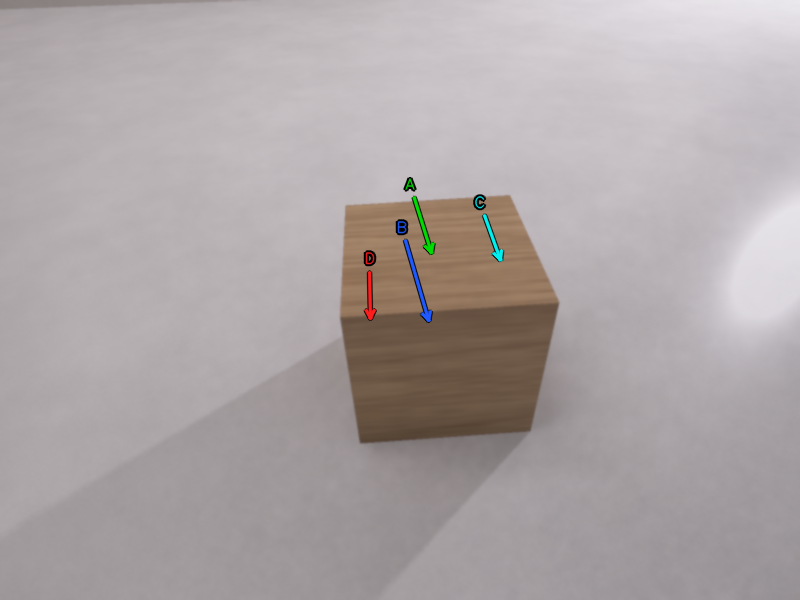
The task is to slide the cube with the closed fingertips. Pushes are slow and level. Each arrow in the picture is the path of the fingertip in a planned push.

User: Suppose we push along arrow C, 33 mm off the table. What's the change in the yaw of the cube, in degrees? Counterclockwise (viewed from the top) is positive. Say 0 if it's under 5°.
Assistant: -21

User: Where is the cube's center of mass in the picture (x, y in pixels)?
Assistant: (436, 316)
